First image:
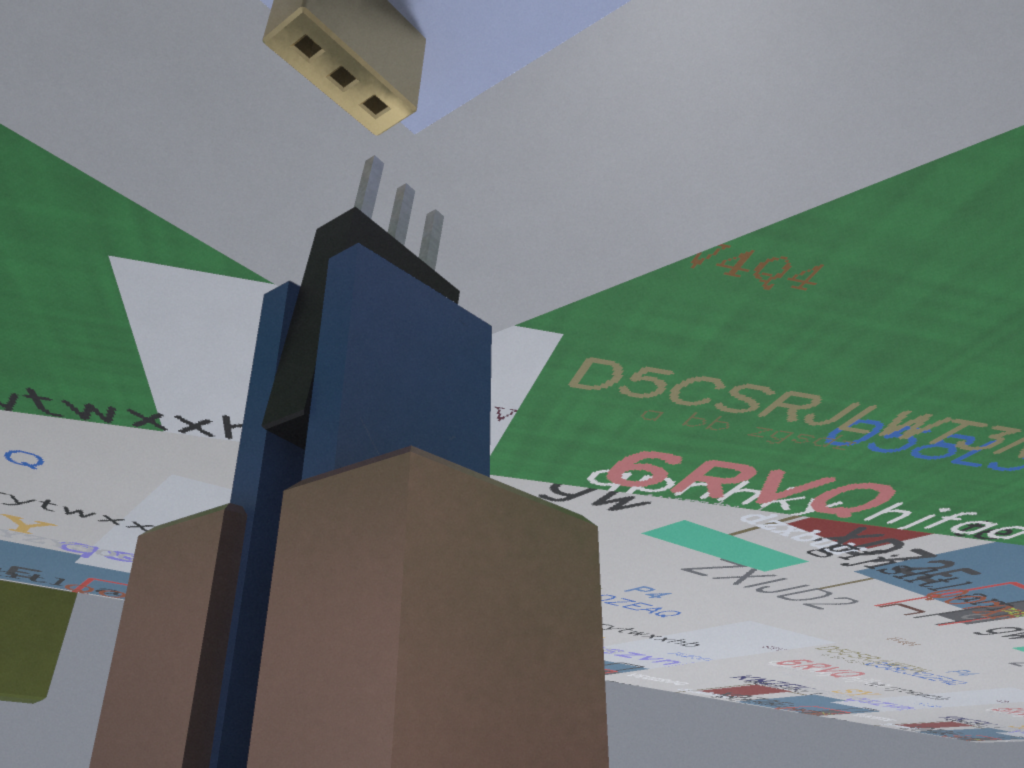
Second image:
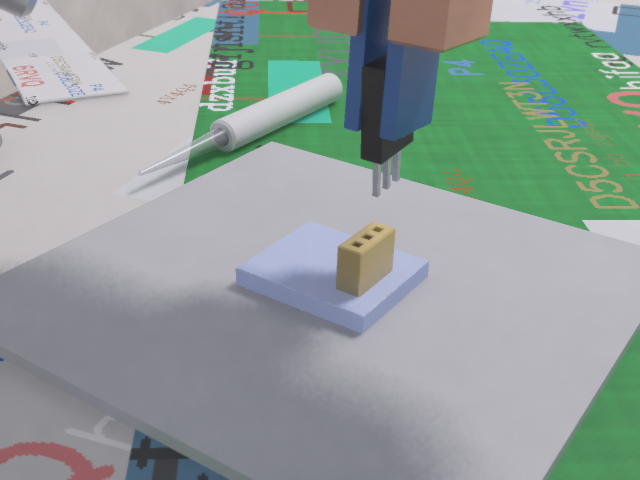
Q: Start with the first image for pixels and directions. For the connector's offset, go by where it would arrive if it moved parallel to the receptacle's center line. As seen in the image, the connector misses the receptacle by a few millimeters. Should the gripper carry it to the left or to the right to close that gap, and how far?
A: To the left, 9.2 mm
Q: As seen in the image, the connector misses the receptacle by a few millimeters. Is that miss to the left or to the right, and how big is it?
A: To the right, 9.2 mm
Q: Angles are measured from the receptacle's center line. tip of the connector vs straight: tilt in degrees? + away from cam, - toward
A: +2°
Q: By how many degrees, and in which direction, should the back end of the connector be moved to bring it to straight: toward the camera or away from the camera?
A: 2°, away from the camera
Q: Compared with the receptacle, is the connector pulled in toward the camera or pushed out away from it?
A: Pushed out
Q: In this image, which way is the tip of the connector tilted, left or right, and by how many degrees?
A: Right, 3 degrees
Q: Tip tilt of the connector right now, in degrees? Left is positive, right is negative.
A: -3°
